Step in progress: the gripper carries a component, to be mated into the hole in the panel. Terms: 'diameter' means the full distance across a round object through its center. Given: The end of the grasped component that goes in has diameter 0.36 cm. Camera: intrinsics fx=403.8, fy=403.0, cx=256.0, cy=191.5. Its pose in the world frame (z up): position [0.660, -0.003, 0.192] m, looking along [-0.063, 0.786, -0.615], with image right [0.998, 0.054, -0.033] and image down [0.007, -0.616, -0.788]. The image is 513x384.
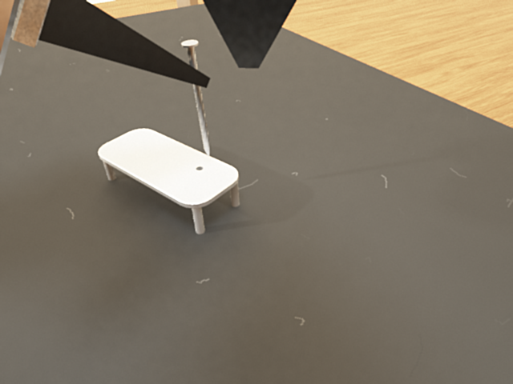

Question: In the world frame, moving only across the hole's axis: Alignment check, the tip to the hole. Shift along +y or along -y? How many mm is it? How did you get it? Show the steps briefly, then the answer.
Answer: Move right ≈ -6.1 mm, along [0.97, 0.23, 0.00]
Move farther from the camera ≈ -3.0 mm, along [-0.23, 0.97, 0.00]
y: -6.1 × 0.23 + -3.0 × 0.97 = -4.3 mm
Final answer: -y, 4.3 mm

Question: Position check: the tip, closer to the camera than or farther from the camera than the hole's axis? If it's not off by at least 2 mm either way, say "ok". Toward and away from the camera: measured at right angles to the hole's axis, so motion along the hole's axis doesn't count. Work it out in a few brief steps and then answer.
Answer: Tip at [208, 156], hole at [199, 168]
Gap along the axis ≈ 5.5 mm
Pushed straight in, it lands at [209, 164]
Its miss has a component of 2.8 px farther from the camera
Scale that way ≈ 0.95 px/mm
Offset = 2.8 / 0.95 = 2.9 mm
Final answer: farther

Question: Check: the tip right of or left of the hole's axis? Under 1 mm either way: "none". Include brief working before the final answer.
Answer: Tip at [208, 156], hole at [199, 168]
Gap along the axis ≈ 5.5 mm
Pushed straight in, it lands at [209, 164]
Its miss has a component of 10.6 px right
Scale that way ≈ 1.72 px/mm
Offset = 10.6 / 1.72 = 6.2 mm
Final answer: right

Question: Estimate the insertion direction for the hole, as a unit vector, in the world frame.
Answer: [0.00, 0.00, -1.00]

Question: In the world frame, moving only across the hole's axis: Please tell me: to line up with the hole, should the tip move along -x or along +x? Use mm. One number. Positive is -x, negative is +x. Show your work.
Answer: Move right ≈ -6.1 mm, along [0.97, 0.23, 0.00]
Move farther from the camera ≈ -3.0 mm, along [-0.23, 0.97, 0.00]
x: -6.1 × 0.97 + -3.0 × -0.23 = -5.2 mm
Final answer: +5.2

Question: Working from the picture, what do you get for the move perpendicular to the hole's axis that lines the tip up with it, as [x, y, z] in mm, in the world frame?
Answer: [-5.3, -4.3, 0.0]

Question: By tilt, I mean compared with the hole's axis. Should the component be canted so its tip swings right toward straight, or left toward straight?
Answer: Left

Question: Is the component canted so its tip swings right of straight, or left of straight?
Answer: Right

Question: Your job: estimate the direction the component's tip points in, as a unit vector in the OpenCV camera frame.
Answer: [0.07, 0.78, 0.62]

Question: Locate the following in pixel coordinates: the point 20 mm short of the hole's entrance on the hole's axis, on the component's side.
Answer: [195, 138]

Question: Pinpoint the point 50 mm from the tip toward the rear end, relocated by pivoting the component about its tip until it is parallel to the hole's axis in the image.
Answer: [198, 72]

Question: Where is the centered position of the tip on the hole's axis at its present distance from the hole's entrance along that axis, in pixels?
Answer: [198, 160]
